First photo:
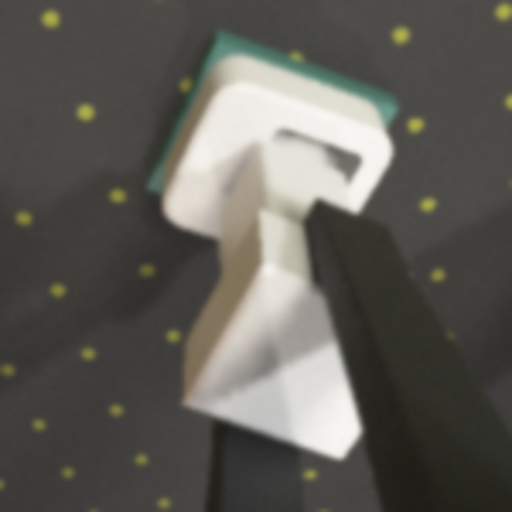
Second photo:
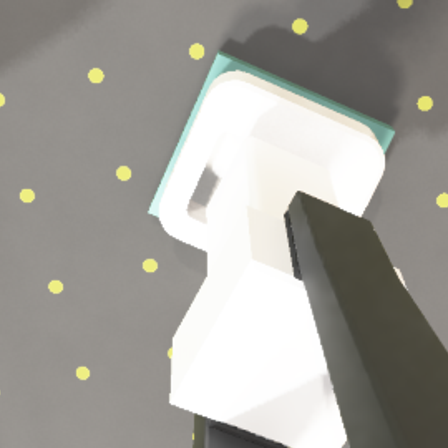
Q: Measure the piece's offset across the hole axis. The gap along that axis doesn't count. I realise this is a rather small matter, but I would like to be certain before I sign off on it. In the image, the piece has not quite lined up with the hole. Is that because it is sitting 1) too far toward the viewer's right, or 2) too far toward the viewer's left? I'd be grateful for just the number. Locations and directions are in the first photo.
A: 2

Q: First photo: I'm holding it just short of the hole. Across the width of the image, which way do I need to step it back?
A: To the right.

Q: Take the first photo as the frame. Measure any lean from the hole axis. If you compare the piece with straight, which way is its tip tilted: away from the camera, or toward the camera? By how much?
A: Away from the camera, 10 degrees

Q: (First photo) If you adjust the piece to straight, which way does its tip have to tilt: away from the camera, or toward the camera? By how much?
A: Toward the camera, 10 degrees

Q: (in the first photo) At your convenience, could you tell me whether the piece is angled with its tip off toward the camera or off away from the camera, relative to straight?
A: Away

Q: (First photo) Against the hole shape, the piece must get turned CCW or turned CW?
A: CCW

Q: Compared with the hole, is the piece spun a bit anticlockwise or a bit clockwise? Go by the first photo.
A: clockwise

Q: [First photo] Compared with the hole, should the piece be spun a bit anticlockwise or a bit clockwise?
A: anticlockwise
